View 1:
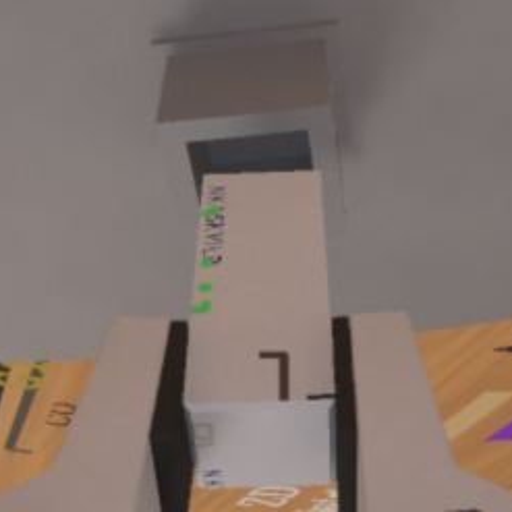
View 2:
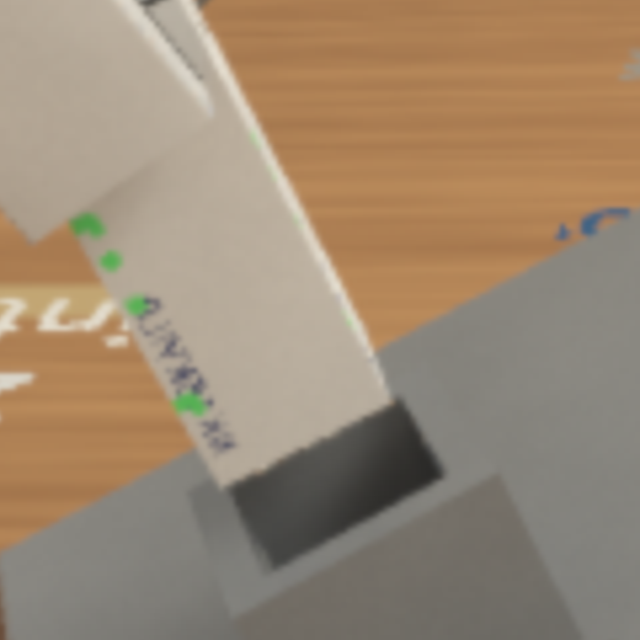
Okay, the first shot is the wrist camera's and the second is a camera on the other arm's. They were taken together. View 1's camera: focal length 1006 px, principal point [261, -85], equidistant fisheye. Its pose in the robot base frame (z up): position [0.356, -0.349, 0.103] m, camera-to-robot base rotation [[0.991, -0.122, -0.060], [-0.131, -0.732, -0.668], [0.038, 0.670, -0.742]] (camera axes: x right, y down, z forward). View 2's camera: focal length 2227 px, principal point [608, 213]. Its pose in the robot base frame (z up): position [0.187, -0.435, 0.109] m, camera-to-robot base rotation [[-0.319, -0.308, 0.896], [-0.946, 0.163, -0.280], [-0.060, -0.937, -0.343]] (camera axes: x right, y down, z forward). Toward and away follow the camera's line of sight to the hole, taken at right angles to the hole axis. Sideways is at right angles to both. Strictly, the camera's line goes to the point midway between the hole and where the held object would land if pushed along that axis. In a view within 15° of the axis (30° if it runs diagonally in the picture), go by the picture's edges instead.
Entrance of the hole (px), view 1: [255, 183]
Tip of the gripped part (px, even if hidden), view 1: [264, 213]
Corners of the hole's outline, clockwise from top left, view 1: [185, 142], [307, 129], [320, 222], [205, 233]
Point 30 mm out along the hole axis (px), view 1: [251, 353]
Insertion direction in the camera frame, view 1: [0.01, -0.39, 0.92]
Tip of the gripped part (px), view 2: [298, 411]
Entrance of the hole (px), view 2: [335, 482]
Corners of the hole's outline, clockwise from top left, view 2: [228, 489], [400, 396], [448, 475], [263, 577]
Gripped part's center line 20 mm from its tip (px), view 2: [181, 197]
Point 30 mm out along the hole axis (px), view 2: [159, 160]
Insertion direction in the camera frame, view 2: [0.37, 0.83, 0.42]
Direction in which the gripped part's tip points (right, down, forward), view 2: [0.37, 0.83, 0.42]
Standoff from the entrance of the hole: 6 mm
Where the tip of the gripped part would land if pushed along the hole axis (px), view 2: [332, 474]
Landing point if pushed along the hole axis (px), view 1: [265, 183]
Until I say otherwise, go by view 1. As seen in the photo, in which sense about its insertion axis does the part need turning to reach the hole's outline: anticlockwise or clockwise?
anticlockwise
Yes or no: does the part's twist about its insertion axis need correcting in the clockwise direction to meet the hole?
No
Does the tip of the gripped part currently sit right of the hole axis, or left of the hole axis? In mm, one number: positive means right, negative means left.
+1
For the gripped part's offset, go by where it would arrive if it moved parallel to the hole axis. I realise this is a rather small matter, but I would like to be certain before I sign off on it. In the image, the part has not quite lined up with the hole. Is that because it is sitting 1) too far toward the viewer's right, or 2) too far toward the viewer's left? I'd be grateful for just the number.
1
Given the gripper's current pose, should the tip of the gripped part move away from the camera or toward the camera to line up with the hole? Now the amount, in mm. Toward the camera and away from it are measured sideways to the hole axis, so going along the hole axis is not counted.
0 mm
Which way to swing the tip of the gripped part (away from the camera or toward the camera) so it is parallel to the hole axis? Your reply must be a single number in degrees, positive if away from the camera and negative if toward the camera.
0.0
